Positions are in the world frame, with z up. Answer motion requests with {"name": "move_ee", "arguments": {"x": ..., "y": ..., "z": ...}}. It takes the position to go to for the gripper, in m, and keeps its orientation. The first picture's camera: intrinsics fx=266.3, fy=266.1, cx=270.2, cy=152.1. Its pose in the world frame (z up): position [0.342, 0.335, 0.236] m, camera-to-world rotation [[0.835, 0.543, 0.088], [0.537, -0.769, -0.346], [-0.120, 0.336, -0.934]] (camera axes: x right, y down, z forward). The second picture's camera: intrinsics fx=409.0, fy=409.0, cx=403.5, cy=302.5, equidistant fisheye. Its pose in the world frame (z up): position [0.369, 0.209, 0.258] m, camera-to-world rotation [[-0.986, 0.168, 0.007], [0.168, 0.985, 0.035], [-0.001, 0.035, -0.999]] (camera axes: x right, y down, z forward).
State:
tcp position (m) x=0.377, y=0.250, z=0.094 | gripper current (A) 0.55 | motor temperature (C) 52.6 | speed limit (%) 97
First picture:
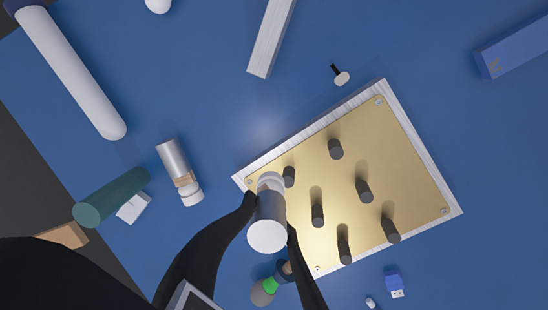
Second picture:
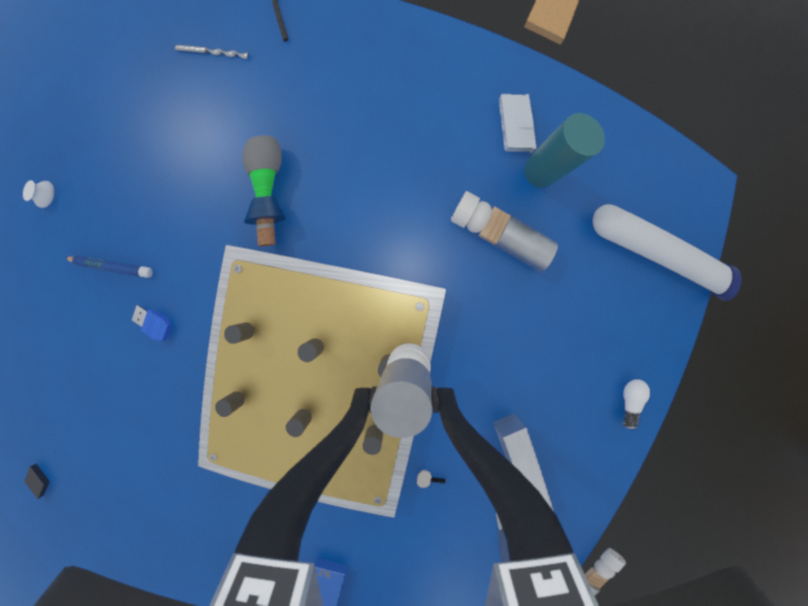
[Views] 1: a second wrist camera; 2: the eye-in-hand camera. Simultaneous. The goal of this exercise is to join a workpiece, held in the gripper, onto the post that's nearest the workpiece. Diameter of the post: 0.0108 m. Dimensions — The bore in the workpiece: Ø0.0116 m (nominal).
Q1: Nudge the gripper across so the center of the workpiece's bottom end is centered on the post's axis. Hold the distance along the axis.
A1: {"name": "move_ee", "arguments": {"x": 0.389, "y": 0.254, "z": 0.094}}
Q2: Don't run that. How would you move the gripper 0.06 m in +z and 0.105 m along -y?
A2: {"name": "move_ee", "arguments": {"x": 0.377, "y": 0.145, "z": 0.154}}
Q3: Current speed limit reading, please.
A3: 97%
